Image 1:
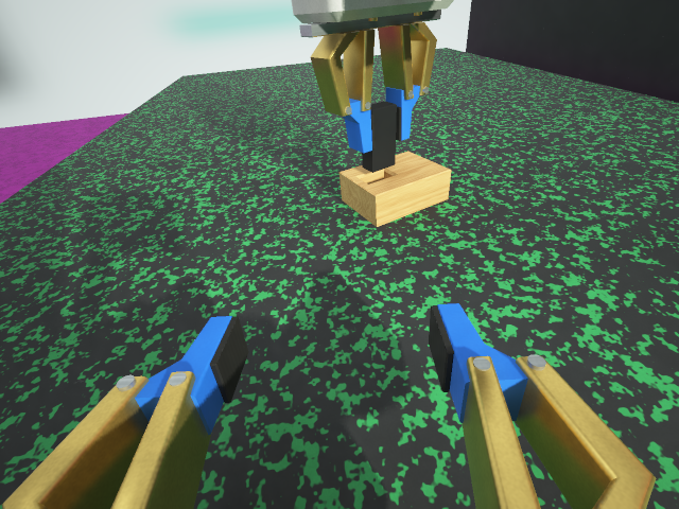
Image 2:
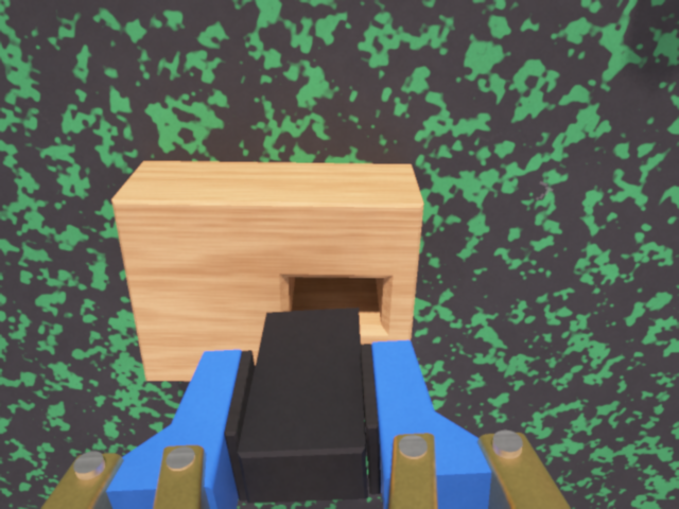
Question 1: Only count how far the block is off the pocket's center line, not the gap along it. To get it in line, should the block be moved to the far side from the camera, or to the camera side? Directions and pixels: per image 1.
To the camera side, 6.5 mm.
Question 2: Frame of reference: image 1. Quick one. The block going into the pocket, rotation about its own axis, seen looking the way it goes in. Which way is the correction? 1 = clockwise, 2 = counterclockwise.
1
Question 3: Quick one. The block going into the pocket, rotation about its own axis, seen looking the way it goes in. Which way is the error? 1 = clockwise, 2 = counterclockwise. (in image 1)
2
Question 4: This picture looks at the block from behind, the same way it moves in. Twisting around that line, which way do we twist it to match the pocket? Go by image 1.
Clockwise.
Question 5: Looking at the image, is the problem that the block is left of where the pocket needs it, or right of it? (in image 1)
It's right of it.
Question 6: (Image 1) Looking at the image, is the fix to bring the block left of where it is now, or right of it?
The fix is to bring it left.
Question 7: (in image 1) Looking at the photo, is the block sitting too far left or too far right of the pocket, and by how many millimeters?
Too far right, 1.8 mm
